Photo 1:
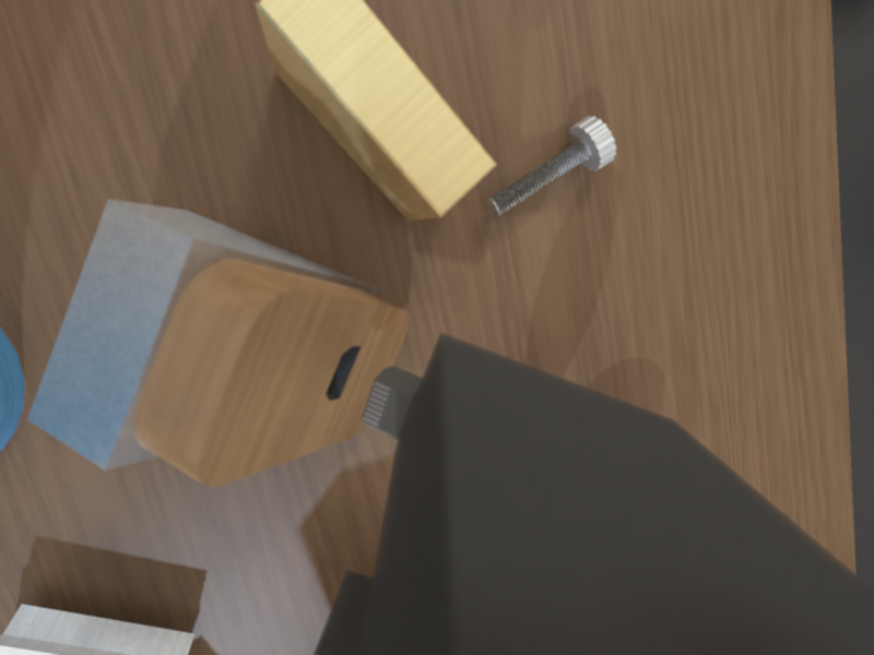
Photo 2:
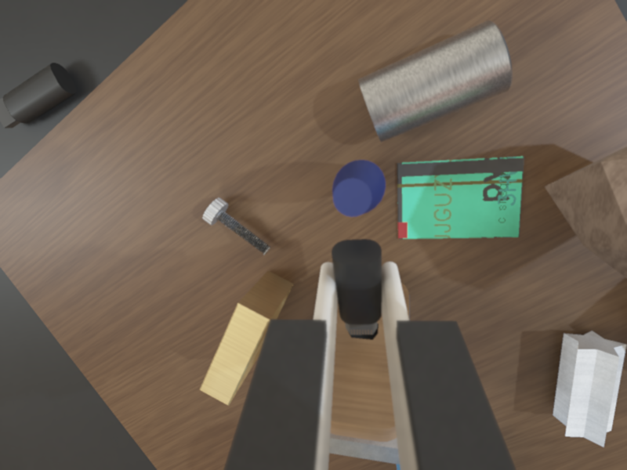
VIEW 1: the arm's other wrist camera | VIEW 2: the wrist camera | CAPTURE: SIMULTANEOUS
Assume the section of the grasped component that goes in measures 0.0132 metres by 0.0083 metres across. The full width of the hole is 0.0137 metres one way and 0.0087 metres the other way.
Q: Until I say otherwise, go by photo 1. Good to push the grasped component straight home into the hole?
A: No. Tilt the grasped component's rear end 2° down in the image, pivoting on its tip. Roll it 6° clockwise, as seen from its rear end. Move the grasped component 1.1 mm up in the image and 5.1 mm away from the camera. Then guide it straight in.
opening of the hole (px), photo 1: (342, 373)
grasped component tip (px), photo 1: (375, 395)
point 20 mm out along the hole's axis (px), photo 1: (418, 412)
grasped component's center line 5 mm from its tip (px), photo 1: (396, 405)
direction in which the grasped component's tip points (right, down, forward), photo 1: [-0.89, -0.36, 0.27]
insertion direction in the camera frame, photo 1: [-0.88, -0.40, 0.27]
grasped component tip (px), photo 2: (361, 326)
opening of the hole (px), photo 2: (362, 330)
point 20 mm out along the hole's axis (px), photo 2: (363, 304)
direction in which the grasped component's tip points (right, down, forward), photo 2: [0.12, 0.72, 0.69]
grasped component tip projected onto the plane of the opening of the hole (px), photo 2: (361, 340)
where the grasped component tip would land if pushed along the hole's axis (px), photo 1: (332, 373)

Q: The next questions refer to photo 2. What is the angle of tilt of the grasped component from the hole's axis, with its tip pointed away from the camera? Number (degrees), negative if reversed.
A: 0

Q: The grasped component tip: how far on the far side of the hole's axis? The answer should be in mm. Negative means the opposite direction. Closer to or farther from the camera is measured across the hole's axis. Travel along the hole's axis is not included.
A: -5.1
